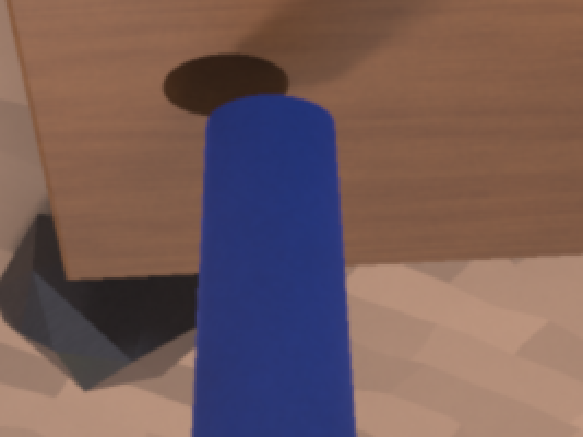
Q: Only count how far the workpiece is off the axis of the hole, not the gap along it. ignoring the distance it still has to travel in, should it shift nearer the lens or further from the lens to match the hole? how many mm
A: further from the lens, 1 mm

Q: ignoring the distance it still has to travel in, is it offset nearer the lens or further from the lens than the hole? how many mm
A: nearer the lens, 1 mm

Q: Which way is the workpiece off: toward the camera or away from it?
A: Toward the camera, 1 mm.

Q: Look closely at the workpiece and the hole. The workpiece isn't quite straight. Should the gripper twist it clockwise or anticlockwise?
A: anticlockwise

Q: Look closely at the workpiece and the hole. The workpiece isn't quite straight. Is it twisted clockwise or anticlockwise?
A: clockwise

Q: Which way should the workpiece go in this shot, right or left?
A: It should go left.
